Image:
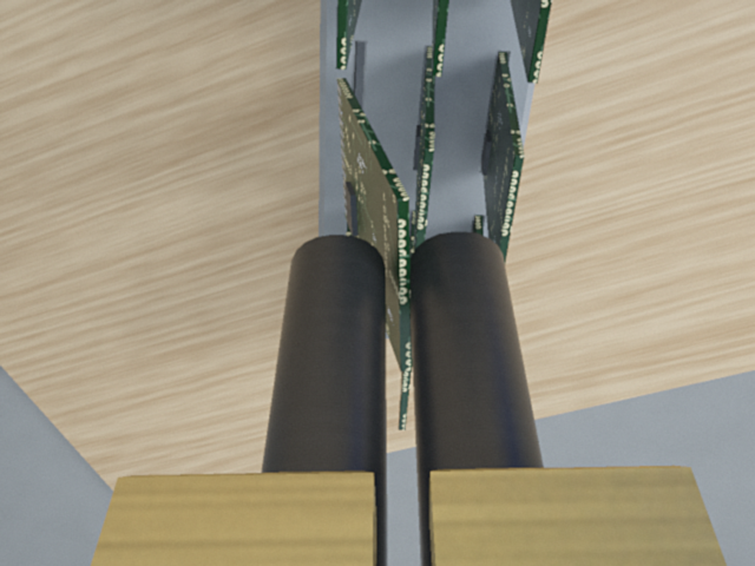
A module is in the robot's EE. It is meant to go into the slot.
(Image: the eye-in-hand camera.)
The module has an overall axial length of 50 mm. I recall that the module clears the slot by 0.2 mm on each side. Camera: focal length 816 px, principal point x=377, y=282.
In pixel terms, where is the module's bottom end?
x=345, y=150
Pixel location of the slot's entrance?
x=357, y=104
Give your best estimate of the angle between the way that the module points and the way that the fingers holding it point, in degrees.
13°
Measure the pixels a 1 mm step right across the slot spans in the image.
4.6
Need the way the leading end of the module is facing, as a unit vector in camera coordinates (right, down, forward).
[-0.19, -0.51, 0.84]
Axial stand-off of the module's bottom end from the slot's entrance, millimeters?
29.2 mm
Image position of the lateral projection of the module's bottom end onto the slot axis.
x=345, y=171
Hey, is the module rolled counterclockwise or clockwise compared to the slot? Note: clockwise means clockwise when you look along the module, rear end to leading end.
counterclockwise
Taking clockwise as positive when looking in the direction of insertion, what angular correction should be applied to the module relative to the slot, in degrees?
4°
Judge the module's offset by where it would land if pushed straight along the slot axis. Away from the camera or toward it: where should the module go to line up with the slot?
Away from it
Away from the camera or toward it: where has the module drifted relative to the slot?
Toward it
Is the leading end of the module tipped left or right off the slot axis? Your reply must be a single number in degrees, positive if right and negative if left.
-13
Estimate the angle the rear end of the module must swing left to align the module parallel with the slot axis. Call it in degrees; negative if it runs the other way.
13
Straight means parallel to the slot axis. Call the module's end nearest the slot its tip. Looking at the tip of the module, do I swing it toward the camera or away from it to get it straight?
Toward
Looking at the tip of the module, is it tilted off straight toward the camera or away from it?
Away
